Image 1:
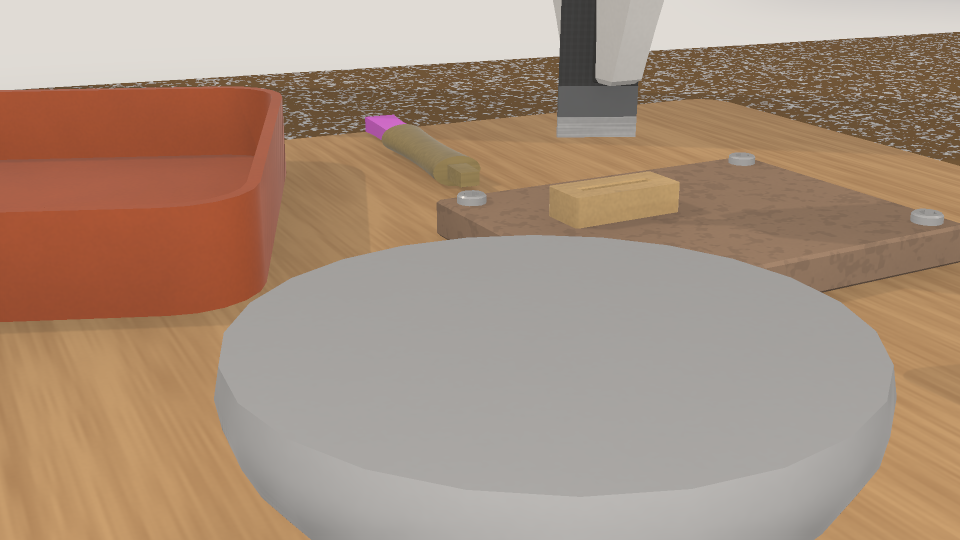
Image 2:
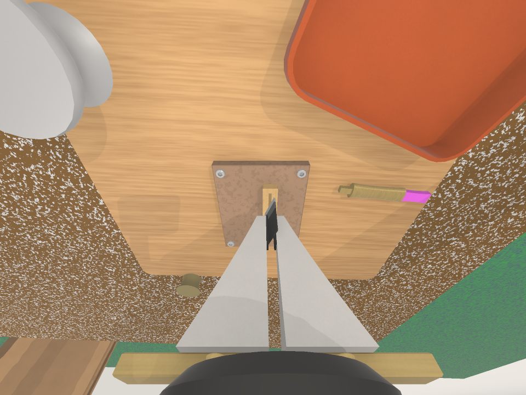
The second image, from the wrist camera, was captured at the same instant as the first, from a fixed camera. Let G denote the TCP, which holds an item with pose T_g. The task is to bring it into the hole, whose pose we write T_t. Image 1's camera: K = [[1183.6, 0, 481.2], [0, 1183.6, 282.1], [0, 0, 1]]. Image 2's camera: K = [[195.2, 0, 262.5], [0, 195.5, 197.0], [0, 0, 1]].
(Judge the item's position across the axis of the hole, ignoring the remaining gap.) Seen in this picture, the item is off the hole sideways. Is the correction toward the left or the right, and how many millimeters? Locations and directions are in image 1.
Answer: Toward the right, 4 mm
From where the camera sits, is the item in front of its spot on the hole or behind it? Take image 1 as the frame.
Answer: in front
